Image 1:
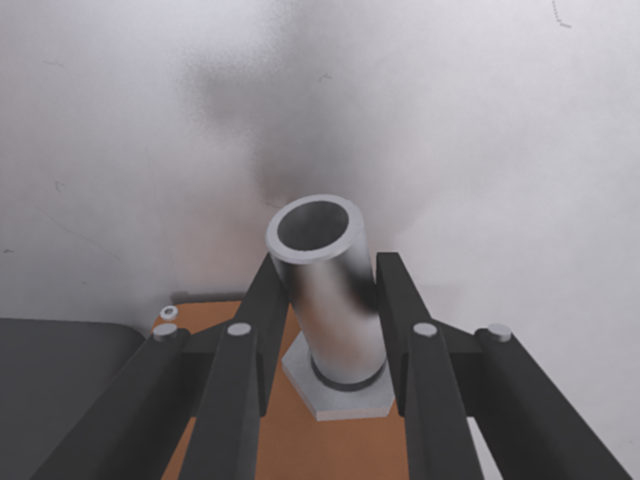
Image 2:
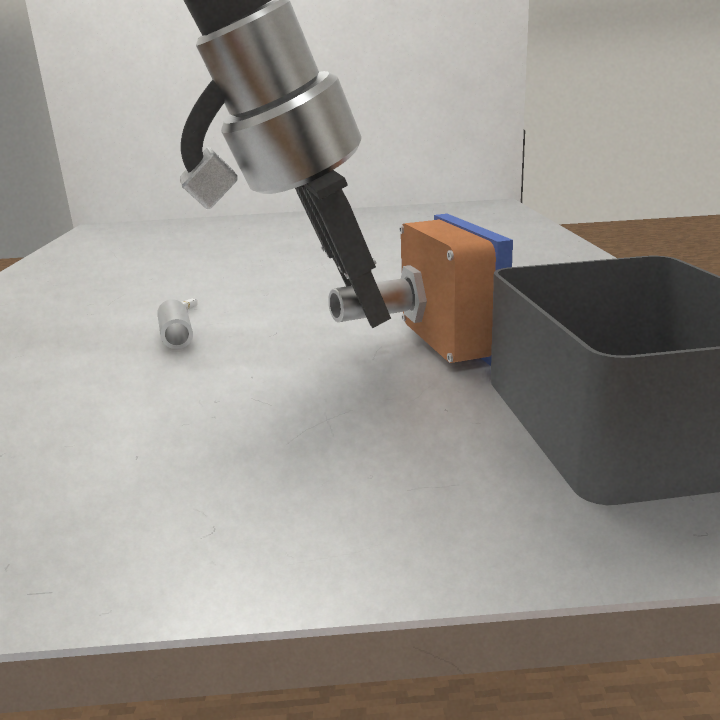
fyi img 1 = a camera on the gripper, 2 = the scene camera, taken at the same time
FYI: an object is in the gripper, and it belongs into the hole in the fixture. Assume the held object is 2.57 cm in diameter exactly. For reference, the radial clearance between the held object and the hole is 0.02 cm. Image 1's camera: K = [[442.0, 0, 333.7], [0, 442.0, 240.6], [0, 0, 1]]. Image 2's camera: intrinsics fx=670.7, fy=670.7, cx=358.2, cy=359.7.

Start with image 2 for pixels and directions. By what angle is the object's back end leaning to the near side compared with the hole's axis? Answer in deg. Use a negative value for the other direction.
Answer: 12
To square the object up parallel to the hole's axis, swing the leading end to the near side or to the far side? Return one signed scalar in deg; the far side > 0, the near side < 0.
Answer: -12
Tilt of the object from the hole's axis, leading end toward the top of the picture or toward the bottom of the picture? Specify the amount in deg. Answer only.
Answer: 1° up
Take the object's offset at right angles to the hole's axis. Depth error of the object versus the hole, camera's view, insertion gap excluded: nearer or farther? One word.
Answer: farther
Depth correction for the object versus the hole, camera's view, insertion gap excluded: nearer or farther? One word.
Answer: nearer
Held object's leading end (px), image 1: x=350, y=349
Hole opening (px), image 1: x=346, y=356
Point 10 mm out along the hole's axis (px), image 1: x=347, y=338
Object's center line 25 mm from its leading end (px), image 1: x=337, y=306
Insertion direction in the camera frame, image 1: [-0.01, 0.76, 0.65]
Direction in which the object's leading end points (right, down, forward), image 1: [0.18, 0.70, 0.69]
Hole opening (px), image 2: x=408, y=294
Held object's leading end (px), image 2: x=403, y=294
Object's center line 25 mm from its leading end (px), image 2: x=375, y=299
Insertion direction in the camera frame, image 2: [0.96, -0.15, 0.24]
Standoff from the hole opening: 3.7 mm
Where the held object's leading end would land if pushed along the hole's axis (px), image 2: x=408, y=294
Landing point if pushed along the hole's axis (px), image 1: x=349, y=355
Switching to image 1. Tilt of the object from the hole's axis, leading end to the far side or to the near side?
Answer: Far side
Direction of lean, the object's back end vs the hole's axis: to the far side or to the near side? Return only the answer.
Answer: Near side
